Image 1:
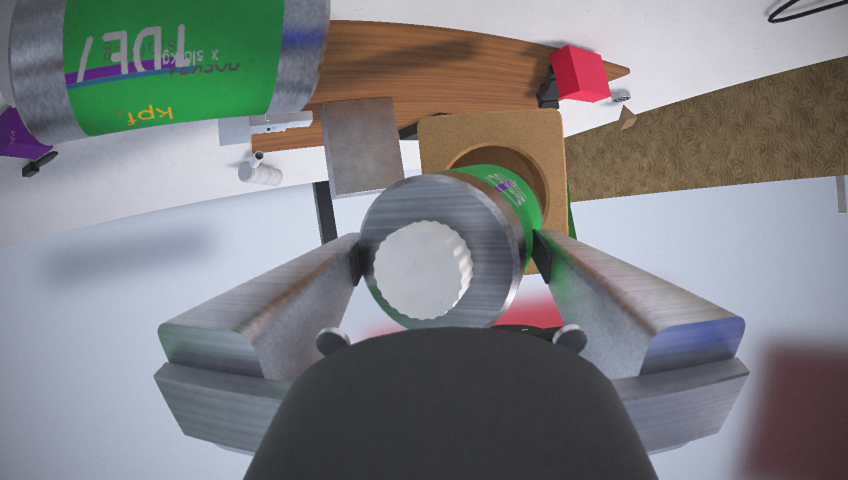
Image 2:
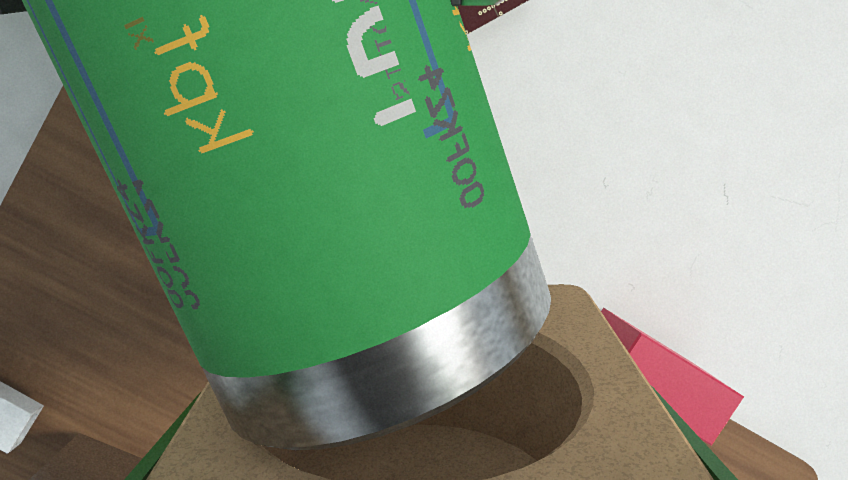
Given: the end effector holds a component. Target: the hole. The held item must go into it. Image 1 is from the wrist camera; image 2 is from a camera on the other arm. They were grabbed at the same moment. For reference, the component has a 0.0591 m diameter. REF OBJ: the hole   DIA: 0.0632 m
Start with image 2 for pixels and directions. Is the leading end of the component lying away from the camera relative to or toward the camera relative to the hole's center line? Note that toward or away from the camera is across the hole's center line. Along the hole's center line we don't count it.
toward
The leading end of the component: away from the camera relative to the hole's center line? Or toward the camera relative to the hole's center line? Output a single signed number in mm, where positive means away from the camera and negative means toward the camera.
-7.5
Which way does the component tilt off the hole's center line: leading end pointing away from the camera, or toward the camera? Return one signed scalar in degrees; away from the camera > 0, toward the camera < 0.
-2
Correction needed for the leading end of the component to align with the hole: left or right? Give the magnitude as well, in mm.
4.0 mm right
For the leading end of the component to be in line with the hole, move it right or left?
right
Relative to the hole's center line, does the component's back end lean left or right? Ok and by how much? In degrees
19 degrees left
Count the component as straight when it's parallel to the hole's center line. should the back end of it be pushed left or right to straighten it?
right
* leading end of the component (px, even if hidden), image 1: (490, 216)
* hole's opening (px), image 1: (494, 200)
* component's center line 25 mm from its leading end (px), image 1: (479, 225)
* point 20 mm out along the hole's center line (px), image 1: (498, 204)
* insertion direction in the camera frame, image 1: [0.07, -0.23, 0.97]
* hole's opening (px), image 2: (414, 376)
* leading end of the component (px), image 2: (391, 350)
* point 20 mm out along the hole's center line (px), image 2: (412, 278)
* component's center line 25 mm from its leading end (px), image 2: (339, 221)
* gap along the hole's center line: 9.3 mm
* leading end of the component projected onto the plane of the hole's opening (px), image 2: (393, 397)
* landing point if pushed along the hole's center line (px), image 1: (488, 213)
